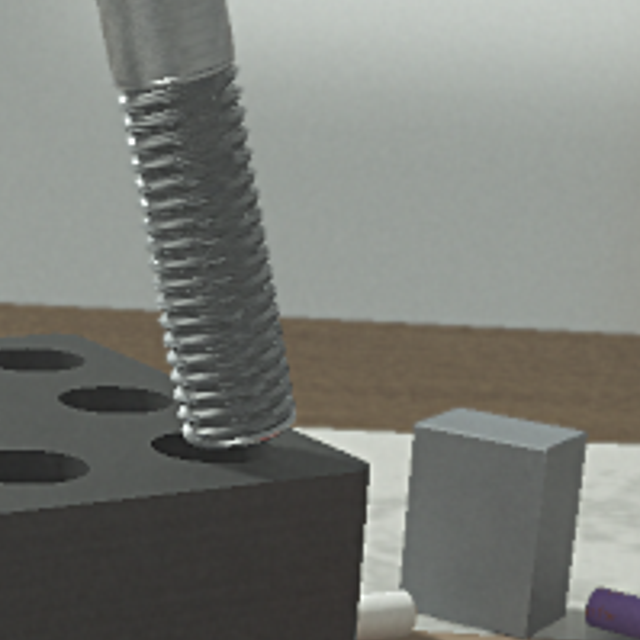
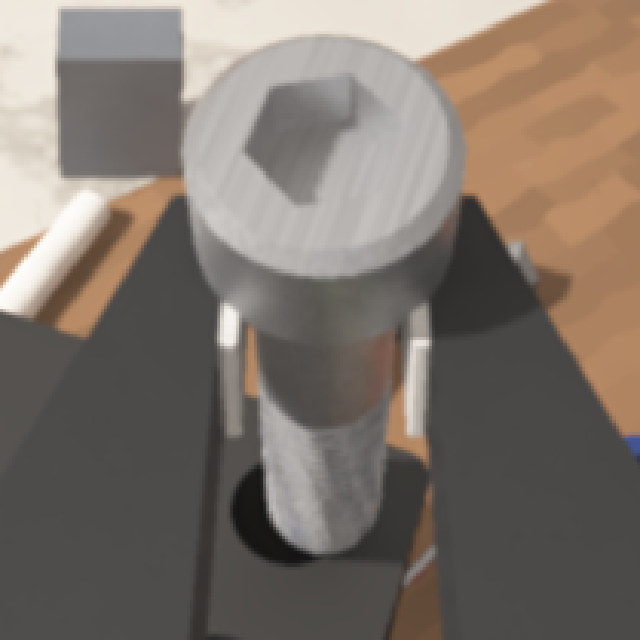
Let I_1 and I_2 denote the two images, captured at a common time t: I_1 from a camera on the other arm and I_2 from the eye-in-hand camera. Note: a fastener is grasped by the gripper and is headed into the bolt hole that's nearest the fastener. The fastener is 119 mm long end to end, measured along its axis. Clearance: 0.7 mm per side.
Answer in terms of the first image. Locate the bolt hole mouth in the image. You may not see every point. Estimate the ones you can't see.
(213, 446)
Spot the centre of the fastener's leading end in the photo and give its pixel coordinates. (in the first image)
(240, 427)
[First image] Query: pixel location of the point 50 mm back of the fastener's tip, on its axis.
(185, 129)
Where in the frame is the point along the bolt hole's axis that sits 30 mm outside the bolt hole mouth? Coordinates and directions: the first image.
(222, 268)
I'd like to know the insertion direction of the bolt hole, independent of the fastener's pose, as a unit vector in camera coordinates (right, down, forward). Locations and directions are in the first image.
[-0.04, 0.92, 0.39]
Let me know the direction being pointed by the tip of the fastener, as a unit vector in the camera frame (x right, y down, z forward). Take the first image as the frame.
[0.19, 0.85, 0.48]
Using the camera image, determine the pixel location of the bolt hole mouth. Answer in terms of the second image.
(289, 509)
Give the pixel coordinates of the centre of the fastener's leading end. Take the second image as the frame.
(324, 498)
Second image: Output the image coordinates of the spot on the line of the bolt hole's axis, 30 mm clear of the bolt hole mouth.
(303, 409)
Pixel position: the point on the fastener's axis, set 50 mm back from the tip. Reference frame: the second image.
(324, 387)
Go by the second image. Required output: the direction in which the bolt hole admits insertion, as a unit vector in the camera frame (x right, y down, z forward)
[-0.10, 0.79, 0.60]
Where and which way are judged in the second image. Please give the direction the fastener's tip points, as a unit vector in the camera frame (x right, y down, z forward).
[0.00, 0.63, 0.78]
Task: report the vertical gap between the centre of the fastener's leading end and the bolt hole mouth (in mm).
4.5 mm
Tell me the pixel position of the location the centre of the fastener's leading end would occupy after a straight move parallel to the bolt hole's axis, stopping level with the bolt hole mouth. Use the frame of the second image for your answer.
(322, 512)
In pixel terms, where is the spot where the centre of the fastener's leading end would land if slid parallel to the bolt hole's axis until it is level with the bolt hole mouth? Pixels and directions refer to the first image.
(238, 453)
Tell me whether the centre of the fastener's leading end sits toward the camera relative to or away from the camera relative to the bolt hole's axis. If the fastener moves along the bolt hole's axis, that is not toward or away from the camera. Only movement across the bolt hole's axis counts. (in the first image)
toward
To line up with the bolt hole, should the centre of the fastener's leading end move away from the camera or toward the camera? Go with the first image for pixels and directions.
away
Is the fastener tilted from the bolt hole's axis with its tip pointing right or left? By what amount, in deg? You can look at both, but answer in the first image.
right, 13°
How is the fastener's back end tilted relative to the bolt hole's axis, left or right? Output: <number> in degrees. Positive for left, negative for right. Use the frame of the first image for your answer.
13
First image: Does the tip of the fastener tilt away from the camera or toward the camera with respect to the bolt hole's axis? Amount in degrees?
away, 7°
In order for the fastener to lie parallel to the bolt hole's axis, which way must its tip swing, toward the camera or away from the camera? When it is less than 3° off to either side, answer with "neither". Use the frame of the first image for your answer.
toward
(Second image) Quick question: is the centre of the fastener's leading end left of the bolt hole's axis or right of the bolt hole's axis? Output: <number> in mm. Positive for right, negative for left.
5.9
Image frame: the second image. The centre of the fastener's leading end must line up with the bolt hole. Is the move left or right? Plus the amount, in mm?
left, 5.9 mm
